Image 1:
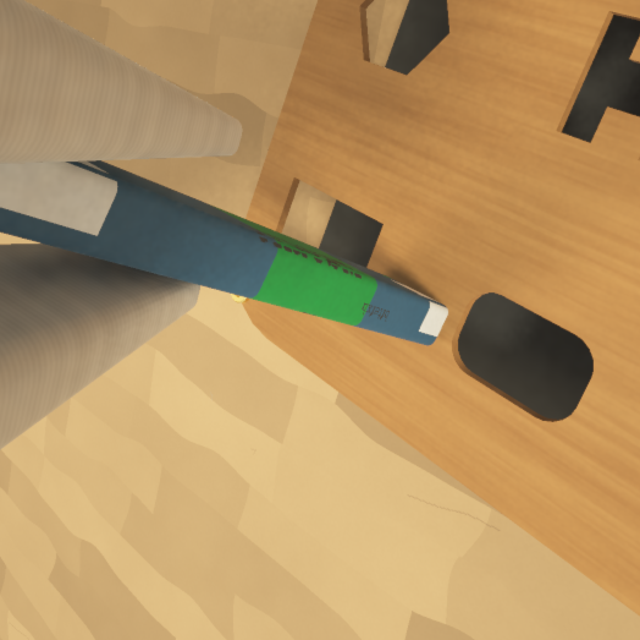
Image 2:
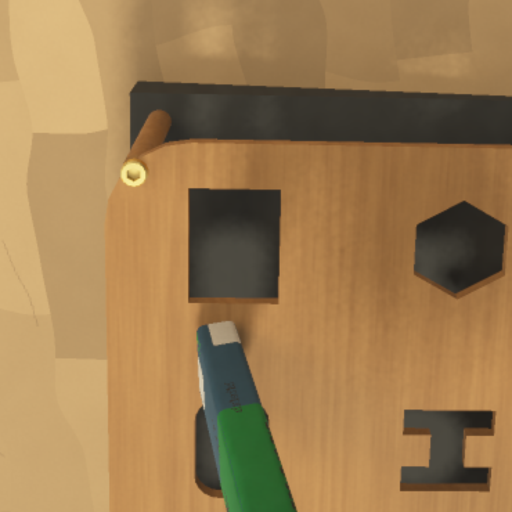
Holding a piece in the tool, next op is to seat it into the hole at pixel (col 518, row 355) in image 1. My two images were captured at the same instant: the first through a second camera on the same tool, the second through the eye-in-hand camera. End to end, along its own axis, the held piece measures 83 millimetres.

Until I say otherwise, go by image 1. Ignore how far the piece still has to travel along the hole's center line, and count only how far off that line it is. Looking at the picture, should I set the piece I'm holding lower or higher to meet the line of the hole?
lower
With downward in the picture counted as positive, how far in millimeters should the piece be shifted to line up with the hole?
+10.2 mm
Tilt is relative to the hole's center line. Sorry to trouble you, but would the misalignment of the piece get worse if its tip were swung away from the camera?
Yes
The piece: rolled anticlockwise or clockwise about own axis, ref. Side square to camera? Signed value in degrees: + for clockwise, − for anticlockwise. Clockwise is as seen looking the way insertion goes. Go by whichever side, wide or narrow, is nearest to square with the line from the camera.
8
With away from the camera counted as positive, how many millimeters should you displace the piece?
-16.9 mm
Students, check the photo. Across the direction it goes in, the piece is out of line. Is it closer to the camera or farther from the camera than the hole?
Farther
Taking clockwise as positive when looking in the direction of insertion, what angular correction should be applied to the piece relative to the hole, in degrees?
3°
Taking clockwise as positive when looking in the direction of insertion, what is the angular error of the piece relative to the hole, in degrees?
-3°
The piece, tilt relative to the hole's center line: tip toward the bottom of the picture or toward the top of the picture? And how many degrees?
11° down
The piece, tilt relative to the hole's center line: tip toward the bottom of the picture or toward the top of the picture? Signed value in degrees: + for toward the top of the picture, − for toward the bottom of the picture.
-11
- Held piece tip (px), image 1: (405, 309)
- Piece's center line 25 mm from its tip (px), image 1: (326, 282)
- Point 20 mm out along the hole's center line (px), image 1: (454, 372)
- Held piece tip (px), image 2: (217, 358)
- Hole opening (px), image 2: (231, 449)
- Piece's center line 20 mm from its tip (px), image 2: (237, 429)
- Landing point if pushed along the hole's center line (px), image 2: (218, 355)
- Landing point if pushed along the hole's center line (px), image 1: (408, 309)
